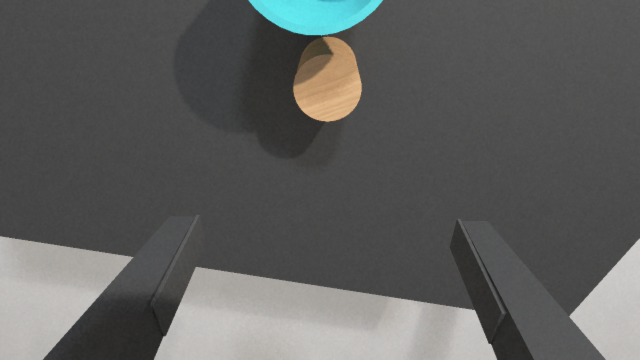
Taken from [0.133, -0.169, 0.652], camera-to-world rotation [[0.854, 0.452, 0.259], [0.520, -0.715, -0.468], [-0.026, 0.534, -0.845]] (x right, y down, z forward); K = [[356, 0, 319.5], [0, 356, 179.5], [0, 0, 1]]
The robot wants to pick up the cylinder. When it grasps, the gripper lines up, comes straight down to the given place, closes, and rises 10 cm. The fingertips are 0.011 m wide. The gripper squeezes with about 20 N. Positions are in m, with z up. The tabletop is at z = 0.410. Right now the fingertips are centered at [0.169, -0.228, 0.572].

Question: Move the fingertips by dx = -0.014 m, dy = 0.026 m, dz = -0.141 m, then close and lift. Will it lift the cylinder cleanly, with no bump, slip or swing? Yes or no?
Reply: No
